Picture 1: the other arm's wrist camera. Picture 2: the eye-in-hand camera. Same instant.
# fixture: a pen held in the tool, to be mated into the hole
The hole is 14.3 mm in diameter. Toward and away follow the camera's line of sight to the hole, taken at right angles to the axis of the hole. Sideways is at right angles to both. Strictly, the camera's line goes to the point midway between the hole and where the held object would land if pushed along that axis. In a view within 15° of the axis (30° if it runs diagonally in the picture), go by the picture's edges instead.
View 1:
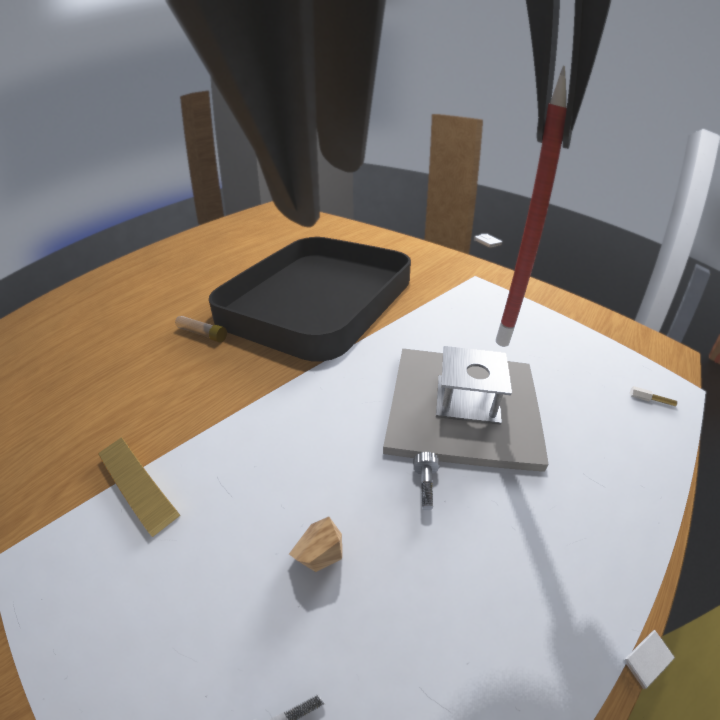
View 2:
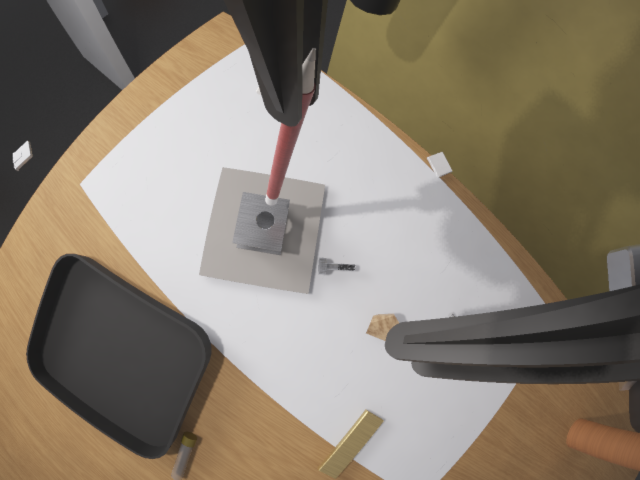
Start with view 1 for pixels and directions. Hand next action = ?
Swing the pen's rear end 2.5 degrees left and 4.3 degrees away from the camera, pivoting on its bottom. Move the pen 9.5 mm left. Then guide it straight in.
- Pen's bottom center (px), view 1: (501, 343)
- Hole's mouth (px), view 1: (478, 371)
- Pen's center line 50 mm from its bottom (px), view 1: (524, 265)
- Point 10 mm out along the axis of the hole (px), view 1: (481, 358)
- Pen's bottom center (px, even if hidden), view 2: (271, 200)
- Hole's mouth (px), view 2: (265, 219)
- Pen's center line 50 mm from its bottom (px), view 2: (278, 173)
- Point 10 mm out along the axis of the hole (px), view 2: (265, 216)
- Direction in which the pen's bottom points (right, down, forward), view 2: [-0.23, 0.16, 0.96]
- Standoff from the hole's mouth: 24.6 mm
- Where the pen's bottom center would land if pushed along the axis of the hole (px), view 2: (271, 209)
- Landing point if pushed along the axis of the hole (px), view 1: (493, 376)
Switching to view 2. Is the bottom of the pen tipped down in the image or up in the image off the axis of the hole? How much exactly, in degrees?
Down, 0.8 degrees
